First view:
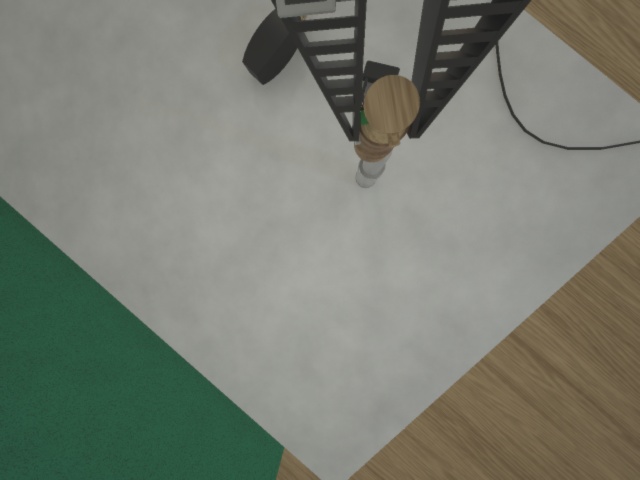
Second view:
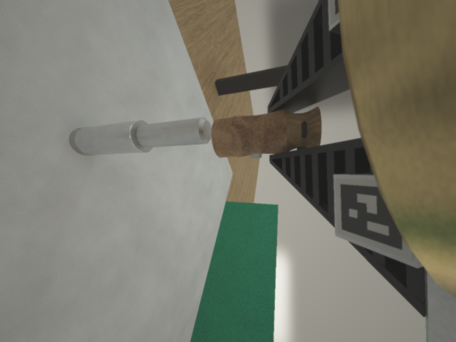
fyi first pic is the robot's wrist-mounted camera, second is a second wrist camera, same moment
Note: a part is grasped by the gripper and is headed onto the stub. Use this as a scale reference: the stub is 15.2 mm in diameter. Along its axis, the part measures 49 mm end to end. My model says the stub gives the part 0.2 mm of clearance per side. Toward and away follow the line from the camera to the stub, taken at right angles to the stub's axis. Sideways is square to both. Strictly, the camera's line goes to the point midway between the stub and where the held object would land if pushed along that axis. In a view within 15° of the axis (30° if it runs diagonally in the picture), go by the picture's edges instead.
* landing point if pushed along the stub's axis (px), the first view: (371,147)
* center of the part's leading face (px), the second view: (218,139)
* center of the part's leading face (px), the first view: (372,143)
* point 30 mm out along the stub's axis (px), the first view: (389,130)
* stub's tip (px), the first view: (380,148)
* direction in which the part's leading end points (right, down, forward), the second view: [-0.95, 0.03, 0.32]
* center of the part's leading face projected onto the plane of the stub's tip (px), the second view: (207,139)
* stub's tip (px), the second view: (207,130)
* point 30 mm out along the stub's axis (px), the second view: (259,125)
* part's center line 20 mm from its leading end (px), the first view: (378,131)
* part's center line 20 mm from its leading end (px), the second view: (254,135)
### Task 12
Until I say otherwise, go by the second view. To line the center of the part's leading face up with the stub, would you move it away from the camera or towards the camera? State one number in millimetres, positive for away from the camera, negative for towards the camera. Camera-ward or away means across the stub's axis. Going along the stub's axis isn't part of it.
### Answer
2.2
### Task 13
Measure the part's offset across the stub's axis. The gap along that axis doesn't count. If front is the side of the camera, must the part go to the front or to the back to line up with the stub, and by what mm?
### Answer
To the back, 2.2 mm.
